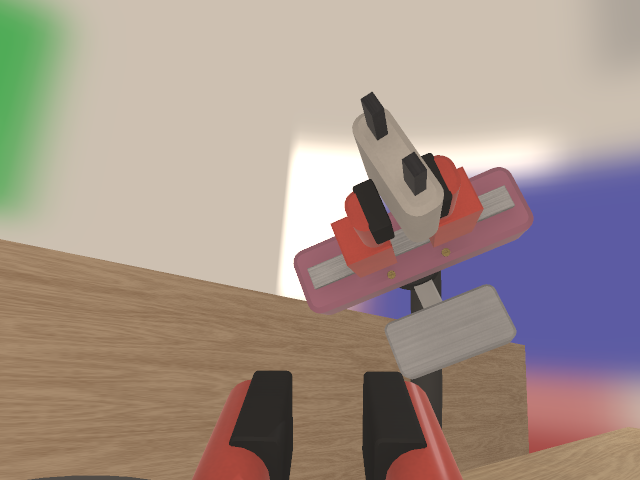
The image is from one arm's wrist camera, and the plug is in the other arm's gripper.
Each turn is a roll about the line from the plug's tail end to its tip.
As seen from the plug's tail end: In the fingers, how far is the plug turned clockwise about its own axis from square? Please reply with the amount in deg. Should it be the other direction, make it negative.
9

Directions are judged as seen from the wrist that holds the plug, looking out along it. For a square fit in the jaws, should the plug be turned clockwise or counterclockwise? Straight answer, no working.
counterclockwise

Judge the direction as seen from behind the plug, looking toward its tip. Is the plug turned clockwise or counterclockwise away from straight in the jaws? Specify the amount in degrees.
clockwise, 9 degrees

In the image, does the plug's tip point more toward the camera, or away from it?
toward
